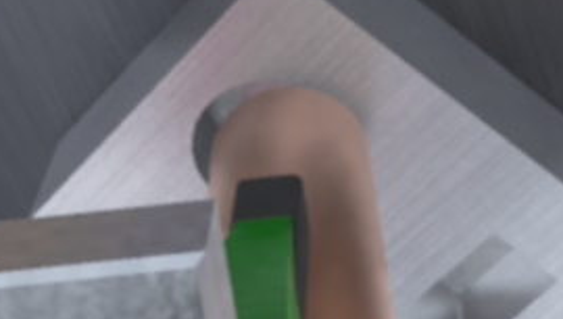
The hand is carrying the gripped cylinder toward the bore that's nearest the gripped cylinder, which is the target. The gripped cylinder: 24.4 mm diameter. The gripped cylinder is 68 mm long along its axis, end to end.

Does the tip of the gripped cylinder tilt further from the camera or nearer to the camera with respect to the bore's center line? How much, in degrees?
further, 6.5°
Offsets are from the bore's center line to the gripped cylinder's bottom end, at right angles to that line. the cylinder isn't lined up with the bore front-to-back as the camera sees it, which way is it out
forward, toward the camera
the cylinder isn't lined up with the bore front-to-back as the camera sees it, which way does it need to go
back, away from the camera
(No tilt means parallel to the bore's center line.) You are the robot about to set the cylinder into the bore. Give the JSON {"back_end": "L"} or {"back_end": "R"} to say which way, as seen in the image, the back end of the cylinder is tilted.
{"back_end": "R"}
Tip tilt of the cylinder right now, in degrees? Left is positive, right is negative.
+4.3°
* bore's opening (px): (272, 149)
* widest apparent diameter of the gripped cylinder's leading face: 132 px
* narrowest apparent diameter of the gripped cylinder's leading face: 116 px
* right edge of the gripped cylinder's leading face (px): (355, 158)
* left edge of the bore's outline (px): (191, 139)
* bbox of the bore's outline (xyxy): [191, 80, 353, 215]
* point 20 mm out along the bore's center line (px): (261, 229)
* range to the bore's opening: 21.1 cm
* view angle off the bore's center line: 34.7°
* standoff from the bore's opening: 1 mm
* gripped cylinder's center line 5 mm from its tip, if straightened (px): (288, 172)
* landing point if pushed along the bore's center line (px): (290, 147)
